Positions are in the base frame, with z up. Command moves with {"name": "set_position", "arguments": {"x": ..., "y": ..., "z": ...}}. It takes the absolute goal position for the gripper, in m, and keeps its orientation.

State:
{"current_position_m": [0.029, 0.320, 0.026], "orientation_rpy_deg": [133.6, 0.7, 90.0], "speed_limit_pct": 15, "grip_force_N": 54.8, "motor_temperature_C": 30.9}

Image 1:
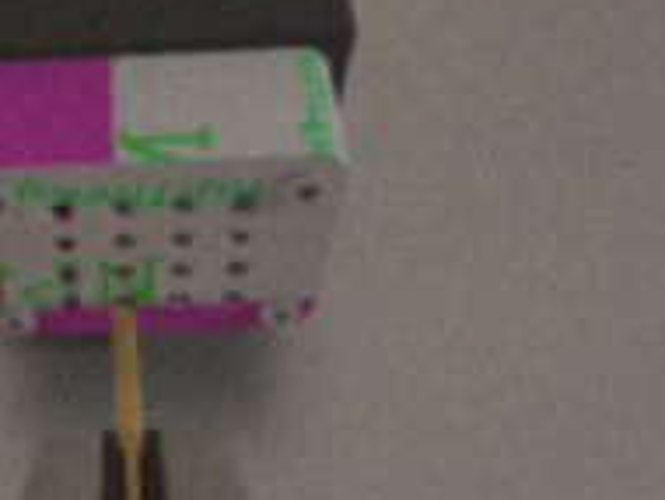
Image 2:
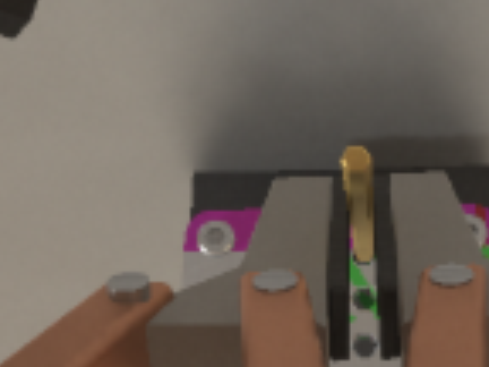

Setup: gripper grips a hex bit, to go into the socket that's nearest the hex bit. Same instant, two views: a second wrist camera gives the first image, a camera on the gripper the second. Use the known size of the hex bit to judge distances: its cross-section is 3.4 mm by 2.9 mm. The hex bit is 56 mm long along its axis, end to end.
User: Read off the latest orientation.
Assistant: [133.6, 0.7, 90.0]
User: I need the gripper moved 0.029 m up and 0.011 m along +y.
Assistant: {"name": "set_position", "arguments": {"x": 0.029, "y": 0.331, "z": 0.055}}
